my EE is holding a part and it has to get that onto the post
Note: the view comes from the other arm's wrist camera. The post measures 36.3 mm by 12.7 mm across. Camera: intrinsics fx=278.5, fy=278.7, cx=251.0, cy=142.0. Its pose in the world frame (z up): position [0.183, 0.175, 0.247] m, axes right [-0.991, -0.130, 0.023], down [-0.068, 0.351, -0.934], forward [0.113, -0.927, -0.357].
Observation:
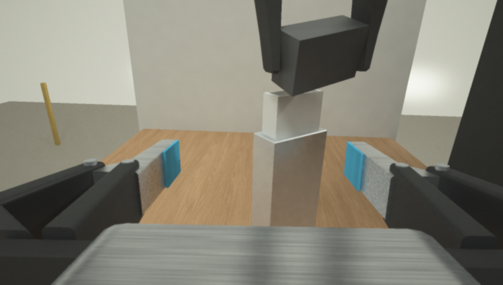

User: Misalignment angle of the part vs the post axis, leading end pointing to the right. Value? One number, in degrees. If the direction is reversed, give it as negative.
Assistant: -4

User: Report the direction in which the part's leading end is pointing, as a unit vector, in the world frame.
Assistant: [0.04, -0.34, -0.94]

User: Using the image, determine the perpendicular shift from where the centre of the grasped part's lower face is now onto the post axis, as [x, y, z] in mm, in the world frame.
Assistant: [9.0, -16.1, 0.0]

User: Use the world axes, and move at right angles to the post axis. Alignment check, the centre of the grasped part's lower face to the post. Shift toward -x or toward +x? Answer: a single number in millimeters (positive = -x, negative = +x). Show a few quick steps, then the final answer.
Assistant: Move to the right ≈ -9.9 mm, along [-1.00, 0.06, 0.00]
Move away from the viewer ≈ 15.6 mm, along [-0.06, -1.00, 0.00]
x: -9.9 × -1.0 + 15.6 × -0.06 = 9.0 mm
So: -9.0

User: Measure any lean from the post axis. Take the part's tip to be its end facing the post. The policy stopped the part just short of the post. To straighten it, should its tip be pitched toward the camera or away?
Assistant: Its tip should be pitched toward the camera.

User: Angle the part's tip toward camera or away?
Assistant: toward

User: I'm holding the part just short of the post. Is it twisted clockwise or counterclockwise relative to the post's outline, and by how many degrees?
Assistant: Clockwise, 4 degrees.

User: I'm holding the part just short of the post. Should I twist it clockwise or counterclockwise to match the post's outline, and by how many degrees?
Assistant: Counterclockwise, 4 degrees.

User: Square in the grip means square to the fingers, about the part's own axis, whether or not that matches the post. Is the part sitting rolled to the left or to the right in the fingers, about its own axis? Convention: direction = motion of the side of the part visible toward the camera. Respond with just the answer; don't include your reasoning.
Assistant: right

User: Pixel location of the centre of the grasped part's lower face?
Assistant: (313, 79)

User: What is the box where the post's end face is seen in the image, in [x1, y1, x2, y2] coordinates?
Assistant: [263, 87, 323, 96]

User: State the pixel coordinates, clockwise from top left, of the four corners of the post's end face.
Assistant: (263, 92), (308, 87), (323, 90), (277, 96)

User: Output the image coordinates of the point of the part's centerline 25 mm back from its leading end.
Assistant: (322, 30)

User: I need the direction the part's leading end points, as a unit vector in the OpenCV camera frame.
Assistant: [-0.02, 0.76, 0.65]

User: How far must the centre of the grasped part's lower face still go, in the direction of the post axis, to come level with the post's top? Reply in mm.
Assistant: 9.8 mm

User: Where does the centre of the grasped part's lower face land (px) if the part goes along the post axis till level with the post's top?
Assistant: (311, 98)
